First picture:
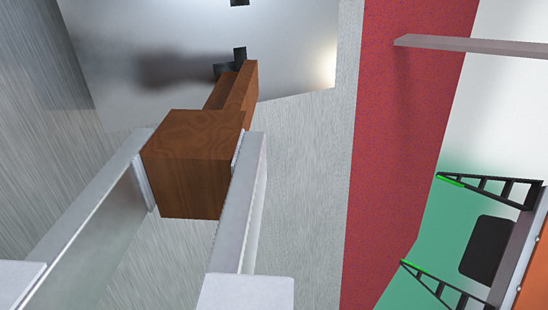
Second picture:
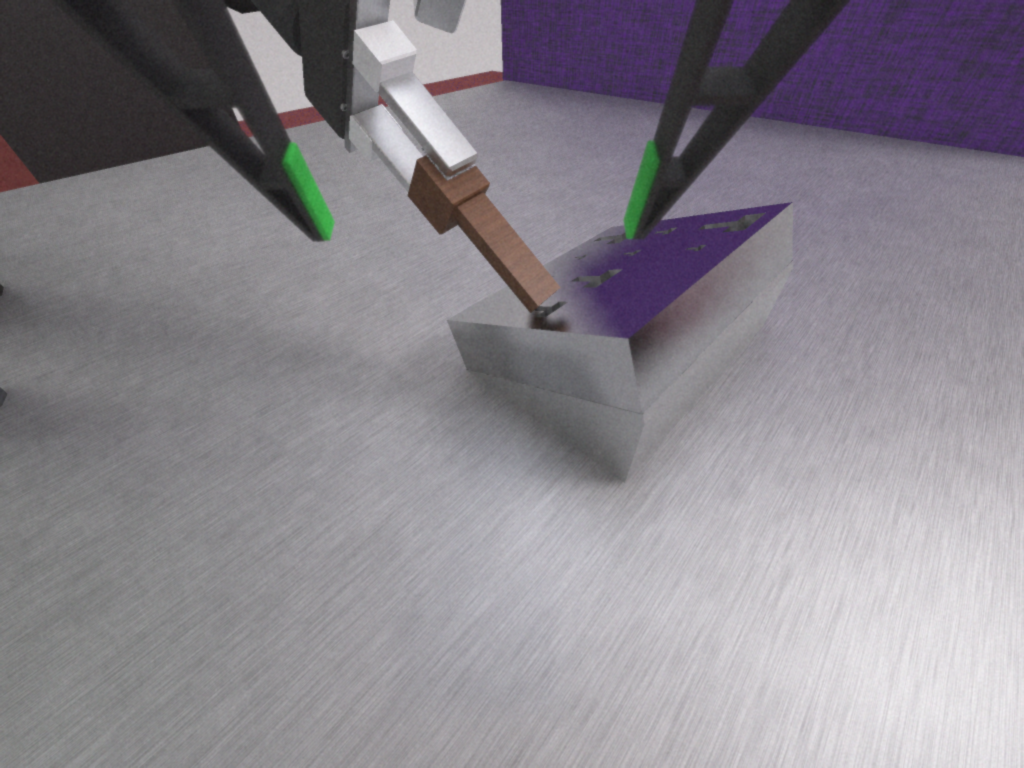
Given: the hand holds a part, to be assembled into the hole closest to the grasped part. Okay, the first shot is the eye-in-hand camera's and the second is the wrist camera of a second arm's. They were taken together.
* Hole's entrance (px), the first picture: (230, 67)
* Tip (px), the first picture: (240, 76)
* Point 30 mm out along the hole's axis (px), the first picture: (247, 79)
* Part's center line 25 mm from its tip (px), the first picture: (233, 93)
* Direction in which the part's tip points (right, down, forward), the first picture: [0.07, -0.59, 0.81]
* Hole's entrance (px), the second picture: (544, 308)
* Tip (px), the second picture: (541, 304)
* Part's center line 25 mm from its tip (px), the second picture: (515, 272)
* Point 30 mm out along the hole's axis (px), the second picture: (531, 263)
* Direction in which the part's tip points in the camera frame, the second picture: [0.64, 0.76, 0.09]
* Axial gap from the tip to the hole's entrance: 5.7 mm
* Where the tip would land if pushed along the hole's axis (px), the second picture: (543, 312)
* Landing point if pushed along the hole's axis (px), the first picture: (237, 74)

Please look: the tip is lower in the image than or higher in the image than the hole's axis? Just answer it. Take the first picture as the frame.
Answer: Lower

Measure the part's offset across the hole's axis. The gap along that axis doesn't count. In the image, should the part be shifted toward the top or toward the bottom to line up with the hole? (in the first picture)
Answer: Toward the top

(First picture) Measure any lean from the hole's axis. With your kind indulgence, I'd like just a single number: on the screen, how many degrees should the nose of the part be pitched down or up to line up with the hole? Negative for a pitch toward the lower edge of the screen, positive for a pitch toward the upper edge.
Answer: -7°

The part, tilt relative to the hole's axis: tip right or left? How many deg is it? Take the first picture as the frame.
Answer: 29 deg right

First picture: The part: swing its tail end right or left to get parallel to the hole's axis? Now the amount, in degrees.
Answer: 29 deg right
